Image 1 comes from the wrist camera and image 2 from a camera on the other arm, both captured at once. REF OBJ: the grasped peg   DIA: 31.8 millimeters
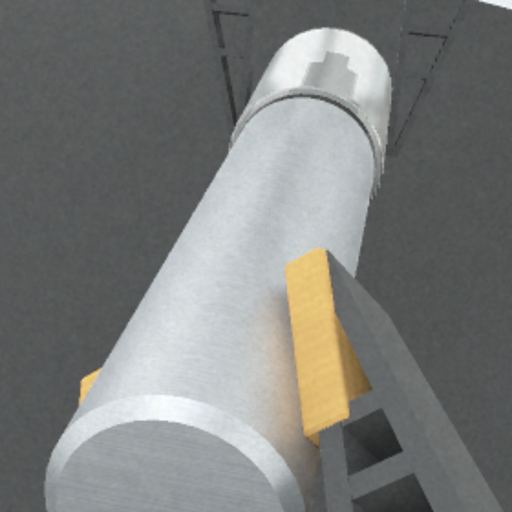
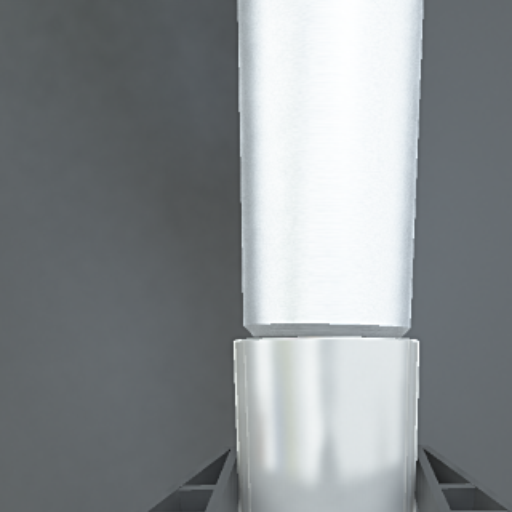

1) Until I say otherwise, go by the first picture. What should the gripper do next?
It's lined up and straight, so slide it straight in.
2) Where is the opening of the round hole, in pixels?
(304, 162)
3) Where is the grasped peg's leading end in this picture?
(304, 163)
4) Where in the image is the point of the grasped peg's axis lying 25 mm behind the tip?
(289, 202)
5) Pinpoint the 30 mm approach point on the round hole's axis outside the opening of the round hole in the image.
(289, 212)
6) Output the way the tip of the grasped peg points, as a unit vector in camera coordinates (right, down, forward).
[0.21, -0.35, 0.91]
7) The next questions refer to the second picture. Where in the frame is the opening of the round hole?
(326, 340)
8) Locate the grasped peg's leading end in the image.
(326, 338)
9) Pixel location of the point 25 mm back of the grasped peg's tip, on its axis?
(328, 198)
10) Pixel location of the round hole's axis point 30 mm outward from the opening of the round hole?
(325, 172)
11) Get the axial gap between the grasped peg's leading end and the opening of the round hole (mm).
0
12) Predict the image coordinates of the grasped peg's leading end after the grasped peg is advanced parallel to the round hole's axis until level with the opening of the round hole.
(326, 340)
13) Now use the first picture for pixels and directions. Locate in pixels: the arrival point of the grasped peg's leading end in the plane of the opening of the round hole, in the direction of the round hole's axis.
(304, 162)
